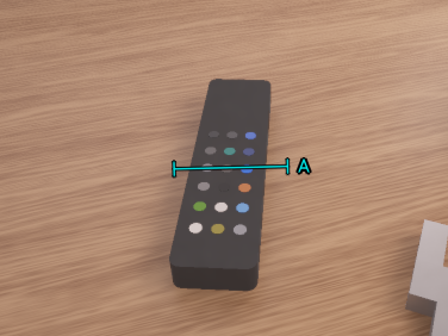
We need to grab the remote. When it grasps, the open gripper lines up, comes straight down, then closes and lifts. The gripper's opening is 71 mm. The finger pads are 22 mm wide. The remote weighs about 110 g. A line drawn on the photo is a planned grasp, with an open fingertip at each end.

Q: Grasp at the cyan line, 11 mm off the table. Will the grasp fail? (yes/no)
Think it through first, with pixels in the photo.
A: Open fingertips: (174, 168) and (287, 166)
Way in: clear.
The fingers overlap it by 8 mm from their tips.
Width at the pads: 46 mm
Once gripped, the pads press on it about 5° from head-on.
Weight: about 110 g
Center of mass: (229, 166), 3 mm horizontally from the middle of where it's gripped
The pads can hold that.
Answer: no
